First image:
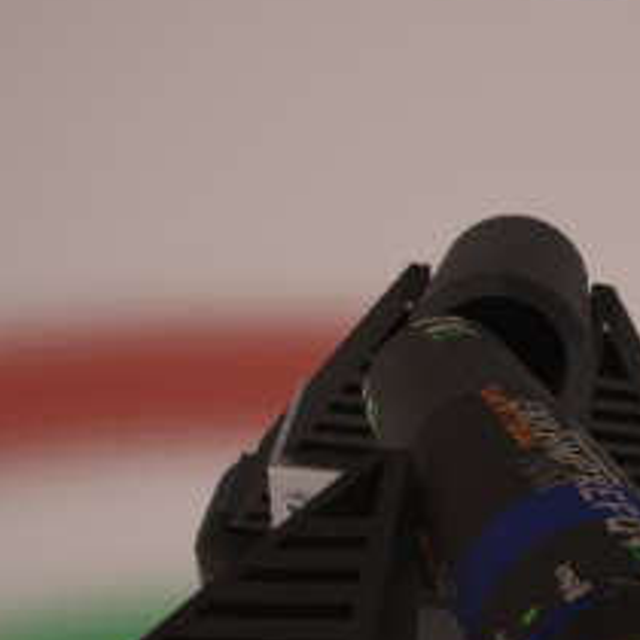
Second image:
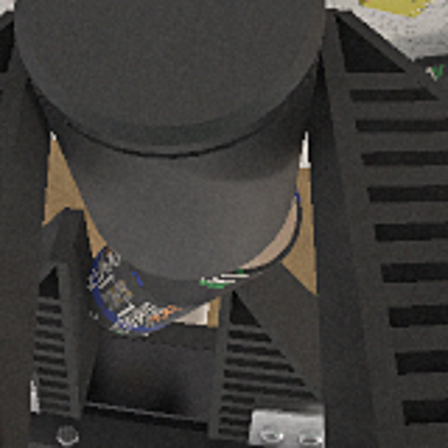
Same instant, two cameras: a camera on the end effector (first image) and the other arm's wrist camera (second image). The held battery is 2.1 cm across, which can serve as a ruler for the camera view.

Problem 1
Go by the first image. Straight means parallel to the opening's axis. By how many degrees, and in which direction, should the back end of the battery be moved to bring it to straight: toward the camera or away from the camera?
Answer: 6°, away from the camera

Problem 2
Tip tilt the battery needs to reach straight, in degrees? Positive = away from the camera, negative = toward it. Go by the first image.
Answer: -6°

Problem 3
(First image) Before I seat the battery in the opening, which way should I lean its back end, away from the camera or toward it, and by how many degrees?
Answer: Away from the camera, by 6 degrees.

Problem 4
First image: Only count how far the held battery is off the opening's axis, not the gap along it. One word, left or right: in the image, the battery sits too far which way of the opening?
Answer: left

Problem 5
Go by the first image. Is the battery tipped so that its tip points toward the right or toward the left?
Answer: Its tip points toward the left.

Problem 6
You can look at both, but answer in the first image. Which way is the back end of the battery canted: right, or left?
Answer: It's canted right.

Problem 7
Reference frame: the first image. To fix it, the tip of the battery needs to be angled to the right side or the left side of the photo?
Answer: It needs to be angled to the right side.
